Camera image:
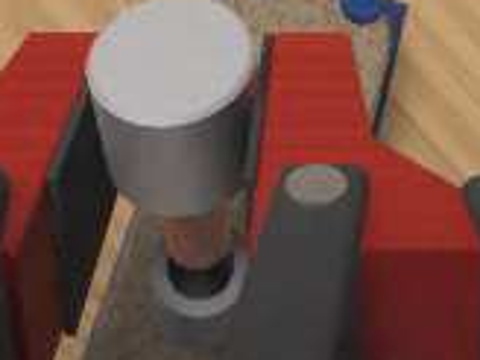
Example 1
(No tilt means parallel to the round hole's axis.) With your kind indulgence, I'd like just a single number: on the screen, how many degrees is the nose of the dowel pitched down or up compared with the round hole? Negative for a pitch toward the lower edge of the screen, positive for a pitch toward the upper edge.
-15.4°
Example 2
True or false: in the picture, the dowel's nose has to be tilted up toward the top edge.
True
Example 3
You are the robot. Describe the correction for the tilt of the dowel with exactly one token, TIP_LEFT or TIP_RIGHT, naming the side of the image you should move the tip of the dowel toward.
TIP_LEFT
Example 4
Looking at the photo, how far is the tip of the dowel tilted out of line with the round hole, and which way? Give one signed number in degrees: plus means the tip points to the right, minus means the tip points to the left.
7.3°
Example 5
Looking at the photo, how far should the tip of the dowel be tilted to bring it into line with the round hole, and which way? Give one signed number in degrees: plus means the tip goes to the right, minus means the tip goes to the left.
-7.3°
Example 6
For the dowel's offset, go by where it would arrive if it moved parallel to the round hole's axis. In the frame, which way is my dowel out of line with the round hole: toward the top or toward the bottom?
top
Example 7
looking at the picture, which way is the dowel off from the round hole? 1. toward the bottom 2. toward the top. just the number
2
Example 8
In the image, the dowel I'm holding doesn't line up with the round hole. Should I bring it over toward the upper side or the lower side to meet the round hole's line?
lower
